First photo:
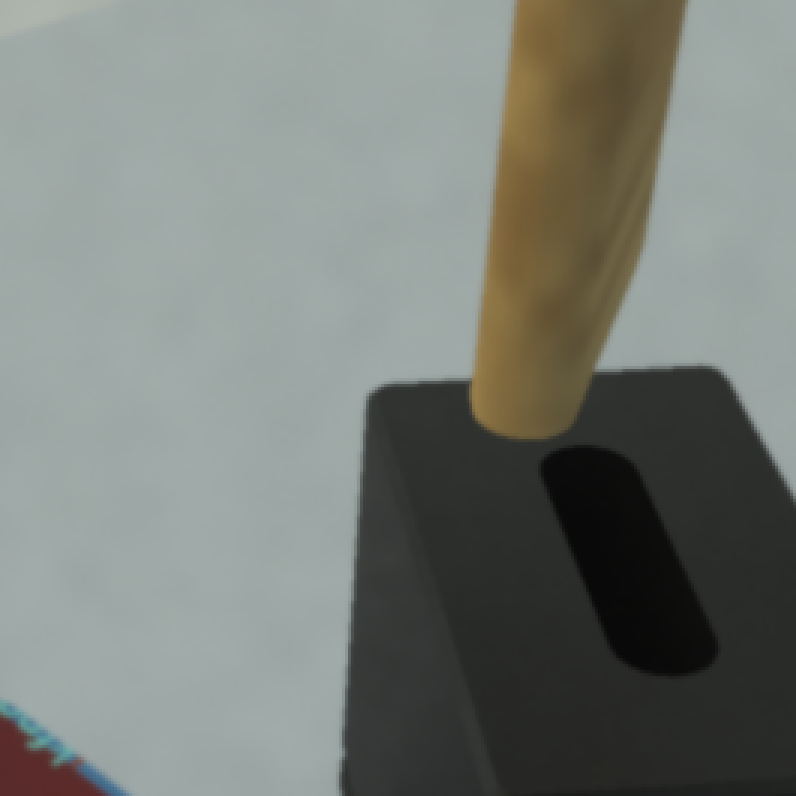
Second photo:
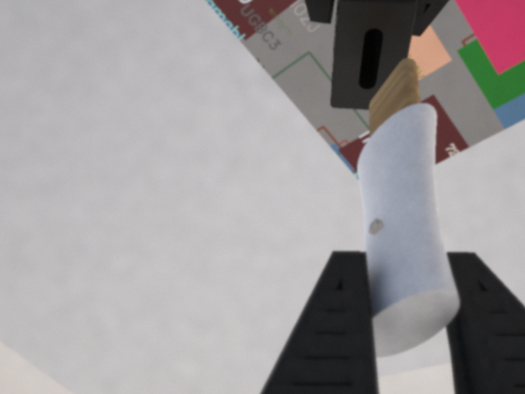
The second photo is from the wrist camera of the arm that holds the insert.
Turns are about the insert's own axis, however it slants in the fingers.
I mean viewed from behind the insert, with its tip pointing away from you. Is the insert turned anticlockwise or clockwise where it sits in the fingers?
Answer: Clockwise

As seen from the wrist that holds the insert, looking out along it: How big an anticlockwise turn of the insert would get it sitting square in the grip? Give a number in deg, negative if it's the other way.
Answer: 25.6
